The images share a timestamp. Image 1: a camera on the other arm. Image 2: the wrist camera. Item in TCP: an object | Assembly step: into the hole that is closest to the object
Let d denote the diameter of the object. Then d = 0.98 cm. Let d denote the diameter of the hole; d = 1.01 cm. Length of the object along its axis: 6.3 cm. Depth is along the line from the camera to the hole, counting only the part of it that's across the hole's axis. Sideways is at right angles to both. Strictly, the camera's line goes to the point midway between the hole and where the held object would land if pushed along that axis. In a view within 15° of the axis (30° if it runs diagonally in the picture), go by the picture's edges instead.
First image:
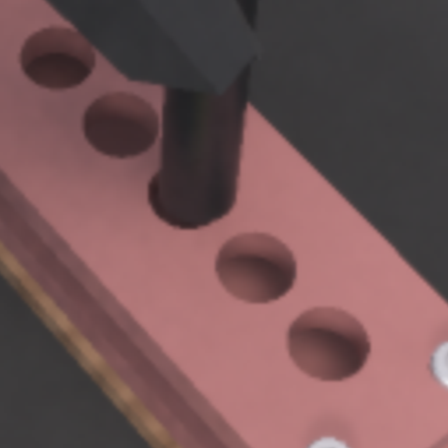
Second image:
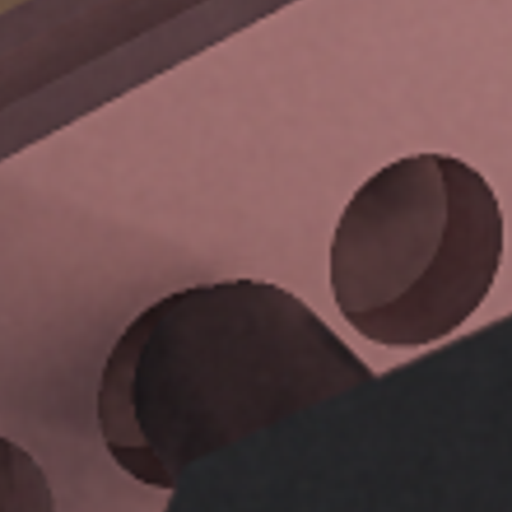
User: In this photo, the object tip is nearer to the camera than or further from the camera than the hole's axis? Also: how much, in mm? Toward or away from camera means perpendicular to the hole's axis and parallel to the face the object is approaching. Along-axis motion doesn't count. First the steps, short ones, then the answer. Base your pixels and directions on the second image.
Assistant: The second image: tip at (225, 370), hole at (195, 387)
The first image: tip at (197, 199), hole at (187, 194)
Let g be the gap along the axis, d the offset away from the second image's camera, and s the offset downward in the second image
s ≈ -1.5 mm
In the second image it looks 0.6 mm out along the axis: 0.5 g + 0.87 d + 0.01 s = 0.6
In the first image it looks -0.4 mm out along the axis: 0.51 g - 0.82 d + 0.25 s = -0.4
Solving: g = 0.6 mm, d = 0.4 mm
=> 0.4 mm further
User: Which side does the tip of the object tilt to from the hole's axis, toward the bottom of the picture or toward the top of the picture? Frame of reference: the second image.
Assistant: Up
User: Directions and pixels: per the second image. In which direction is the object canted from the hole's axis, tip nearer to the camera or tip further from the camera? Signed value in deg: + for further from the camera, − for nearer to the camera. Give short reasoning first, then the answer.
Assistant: If it were straight, the object would be seen about 30° from end-on
It's seen about 25° from end-on
Its back end leans 30 - 25 = 5° nearer to the camera, so its tip points further from the camera
=> 5
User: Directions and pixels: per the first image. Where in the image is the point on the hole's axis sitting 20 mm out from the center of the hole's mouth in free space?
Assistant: (201, 109)
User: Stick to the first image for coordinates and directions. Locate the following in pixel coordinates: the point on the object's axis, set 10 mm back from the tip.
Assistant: (201, 149)
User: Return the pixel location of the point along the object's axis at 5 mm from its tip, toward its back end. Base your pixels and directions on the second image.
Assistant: (254, 405)
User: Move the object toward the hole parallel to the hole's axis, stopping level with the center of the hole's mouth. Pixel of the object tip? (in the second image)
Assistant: (220, 366)
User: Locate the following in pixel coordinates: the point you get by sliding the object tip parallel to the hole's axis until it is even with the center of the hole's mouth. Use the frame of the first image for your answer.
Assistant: (196, 201)
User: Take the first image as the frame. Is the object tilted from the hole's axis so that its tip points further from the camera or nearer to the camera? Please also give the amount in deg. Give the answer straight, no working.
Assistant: 7 degrees nearer
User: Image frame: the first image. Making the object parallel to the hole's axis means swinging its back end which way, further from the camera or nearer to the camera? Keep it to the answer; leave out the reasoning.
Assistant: Nearer
